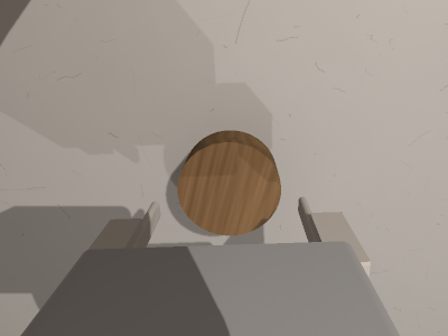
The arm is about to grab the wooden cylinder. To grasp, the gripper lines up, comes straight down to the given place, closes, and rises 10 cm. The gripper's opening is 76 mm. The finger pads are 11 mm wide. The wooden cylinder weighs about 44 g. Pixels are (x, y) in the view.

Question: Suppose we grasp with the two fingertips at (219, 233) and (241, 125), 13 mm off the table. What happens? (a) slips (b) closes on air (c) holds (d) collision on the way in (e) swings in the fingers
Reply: c
